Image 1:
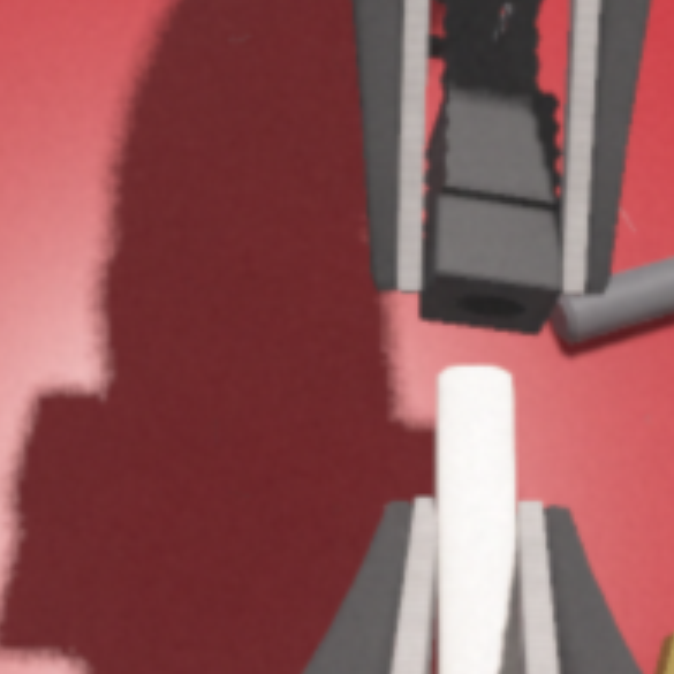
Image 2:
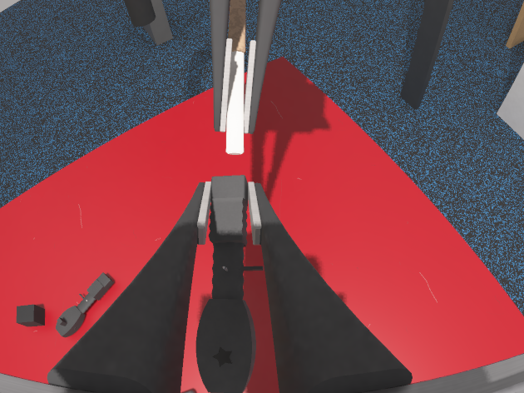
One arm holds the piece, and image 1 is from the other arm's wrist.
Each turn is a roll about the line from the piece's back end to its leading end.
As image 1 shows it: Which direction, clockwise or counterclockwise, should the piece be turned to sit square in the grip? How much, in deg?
counterclockwise, 11 deg

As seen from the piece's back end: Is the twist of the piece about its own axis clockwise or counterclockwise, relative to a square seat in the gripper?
counterclockwise

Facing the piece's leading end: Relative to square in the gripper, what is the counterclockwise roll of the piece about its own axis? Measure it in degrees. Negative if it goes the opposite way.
-11

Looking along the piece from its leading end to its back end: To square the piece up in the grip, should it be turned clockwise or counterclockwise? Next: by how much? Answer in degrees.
counterclockwise, 11 deg
